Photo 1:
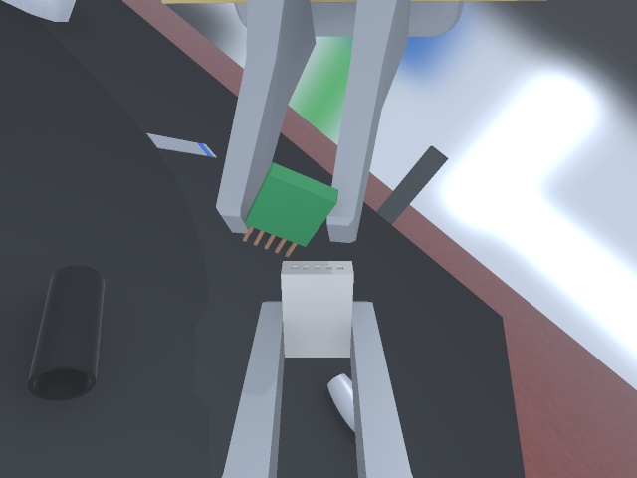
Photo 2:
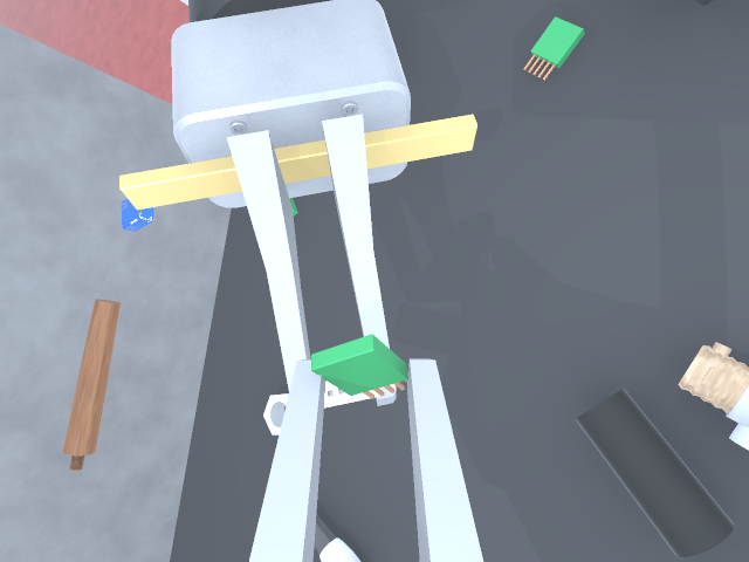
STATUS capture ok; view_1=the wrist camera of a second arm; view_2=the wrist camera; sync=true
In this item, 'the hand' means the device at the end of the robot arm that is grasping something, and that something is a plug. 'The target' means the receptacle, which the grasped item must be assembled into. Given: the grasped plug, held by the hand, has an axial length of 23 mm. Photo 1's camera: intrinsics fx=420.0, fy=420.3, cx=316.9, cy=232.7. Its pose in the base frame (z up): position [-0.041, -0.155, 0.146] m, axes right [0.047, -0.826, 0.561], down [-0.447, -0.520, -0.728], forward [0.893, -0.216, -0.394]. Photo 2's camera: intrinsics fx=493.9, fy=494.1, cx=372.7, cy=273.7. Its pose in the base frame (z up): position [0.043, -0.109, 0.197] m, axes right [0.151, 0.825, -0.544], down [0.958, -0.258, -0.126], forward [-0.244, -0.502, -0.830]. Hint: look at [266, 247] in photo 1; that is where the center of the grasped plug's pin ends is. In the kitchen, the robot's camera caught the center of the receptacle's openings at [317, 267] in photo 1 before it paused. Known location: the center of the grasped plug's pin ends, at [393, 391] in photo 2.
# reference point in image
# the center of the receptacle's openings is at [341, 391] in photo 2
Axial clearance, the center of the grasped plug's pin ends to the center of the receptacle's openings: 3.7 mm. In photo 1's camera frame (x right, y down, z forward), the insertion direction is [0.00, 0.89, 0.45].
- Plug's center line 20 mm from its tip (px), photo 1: [299, 191]
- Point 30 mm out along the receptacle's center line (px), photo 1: [317, 132]
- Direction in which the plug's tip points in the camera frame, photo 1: [-0.41, 0.56, 0.72]
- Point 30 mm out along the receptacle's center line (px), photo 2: [332, 387]
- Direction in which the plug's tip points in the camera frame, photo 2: [0.47, 0.50, 0.73]
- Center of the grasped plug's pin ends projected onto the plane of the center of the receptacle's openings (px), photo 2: [392, 391]
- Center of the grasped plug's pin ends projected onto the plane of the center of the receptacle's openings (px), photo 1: [266, 262]

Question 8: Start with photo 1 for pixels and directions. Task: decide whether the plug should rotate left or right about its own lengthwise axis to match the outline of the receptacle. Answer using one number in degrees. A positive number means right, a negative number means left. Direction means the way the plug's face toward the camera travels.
2

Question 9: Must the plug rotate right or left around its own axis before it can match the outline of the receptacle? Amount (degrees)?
Right, 2 deg

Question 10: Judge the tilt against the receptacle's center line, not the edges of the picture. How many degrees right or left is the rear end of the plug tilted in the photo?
22° right.

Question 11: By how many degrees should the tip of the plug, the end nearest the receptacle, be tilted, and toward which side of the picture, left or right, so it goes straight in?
22° to the right

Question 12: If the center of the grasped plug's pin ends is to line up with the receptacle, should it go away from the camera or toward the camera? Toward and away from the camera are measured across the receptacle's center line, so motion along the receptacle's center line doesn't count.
Toward

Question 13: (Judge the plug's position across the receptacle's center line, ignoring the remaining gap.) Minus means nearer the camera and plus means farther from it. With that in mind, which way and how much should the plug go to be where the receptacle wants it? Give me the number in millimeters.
-3.2 mm

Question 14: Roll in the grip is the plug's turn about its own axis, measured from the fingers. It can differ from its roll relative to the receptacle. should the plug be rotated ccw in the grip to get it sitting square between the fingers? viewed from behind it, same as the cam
no

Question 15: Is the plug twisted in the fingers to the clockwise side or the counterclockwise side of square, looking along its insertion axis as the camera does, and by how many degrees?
the counterclockwise side, 4 degrees

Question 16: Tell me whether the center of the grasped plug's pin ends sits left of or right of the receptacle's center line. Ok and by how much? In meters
Left, 0.0113 m

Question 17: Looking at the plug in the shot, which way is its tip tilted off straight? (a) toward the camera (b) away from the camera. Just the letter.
b

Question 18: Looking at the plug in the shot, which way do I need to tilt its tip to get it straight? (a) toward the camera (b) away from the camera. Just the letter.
a

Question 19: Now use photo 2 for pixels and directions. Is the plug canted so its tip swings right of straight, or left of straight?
Right

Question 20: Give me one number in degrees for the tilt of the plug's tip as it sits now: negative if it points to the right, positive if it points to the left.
-29°
